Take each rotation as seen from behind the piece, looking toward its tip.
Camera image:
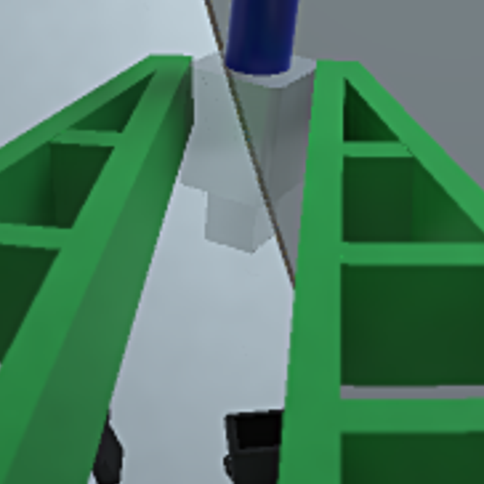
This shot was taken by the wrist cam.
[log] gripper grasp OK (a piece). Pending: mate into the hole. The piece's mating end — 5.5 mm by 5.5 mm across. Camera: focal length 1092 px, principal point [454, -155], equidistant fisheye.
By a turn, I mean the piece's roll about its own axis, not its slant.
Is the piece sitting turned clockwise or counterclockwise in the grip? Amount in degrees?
clockwise, 21°
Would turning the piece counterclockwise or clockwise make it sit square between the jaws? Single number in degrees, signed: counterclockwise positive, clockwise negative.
+21
